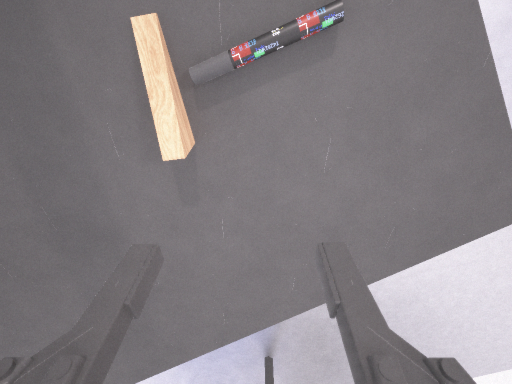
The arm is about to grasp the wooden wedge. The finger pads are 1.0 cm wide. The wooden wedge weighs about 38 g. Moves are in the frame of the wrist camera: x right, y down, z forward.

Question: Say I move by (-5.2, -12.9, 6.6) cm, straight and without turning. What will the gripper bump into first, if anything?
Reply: Nothing

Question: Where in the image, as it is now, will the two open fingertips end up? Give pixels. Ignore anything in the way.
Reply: (128, 49) and (219, 46)

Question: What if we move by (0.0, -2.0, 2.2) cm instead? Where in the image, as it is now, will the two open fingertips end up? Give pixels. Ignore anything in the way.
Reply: (179, 203) and (304, 201)

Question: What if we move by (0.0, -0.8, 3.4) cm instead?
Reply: (186, 223) and (299, 222)

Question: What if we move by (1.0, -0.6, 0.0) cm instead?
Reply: (184, 237) and (337, 235)

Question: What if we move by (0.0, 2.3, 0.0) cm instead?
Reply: (162, 306) and (315, 305)
